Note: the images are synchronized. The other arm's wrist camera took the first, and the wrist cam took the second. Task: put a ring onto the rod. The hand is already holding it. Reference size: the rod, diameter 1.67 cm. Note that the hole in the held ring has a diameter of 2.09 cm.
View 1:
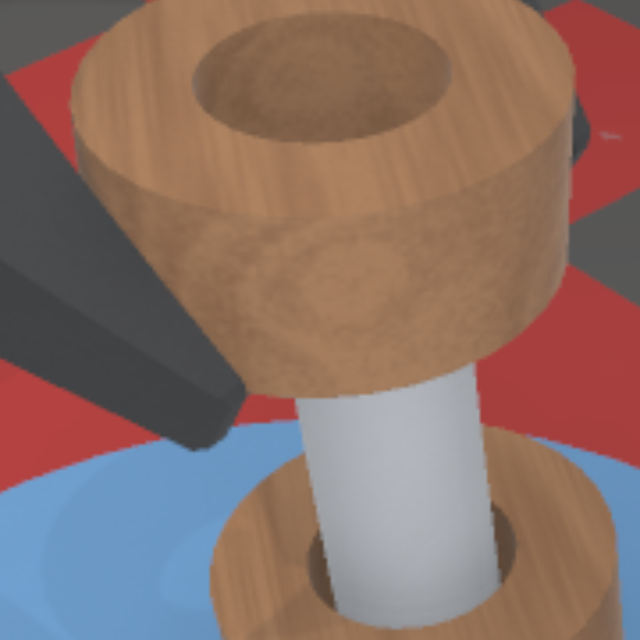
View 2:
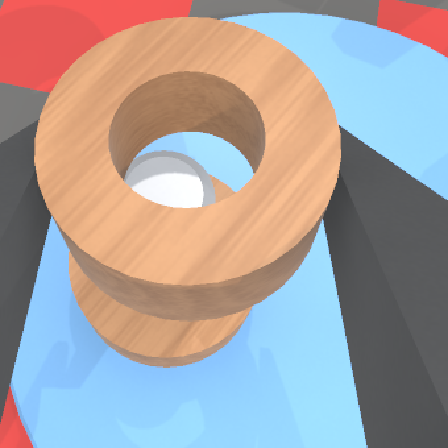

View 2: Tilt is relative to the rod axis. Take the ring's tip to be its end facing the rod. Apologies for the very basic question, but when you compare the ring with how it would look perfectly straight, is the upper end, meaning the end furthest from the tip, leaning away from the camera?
Yes
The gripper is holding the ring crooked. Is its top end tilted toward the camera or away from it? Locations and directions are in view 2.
away
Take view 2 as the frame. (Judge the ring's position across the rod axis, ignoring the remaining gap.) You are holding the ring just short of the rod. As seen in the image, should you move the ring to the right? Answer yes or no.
No
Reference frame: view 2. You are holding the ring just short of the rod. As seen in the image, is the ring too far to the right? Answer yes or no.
Yes
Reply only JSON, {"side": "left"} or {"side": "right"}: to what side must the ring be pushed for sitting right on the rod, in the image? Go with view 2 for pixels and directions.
{"side": "left"}
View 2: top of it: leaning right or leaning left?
left
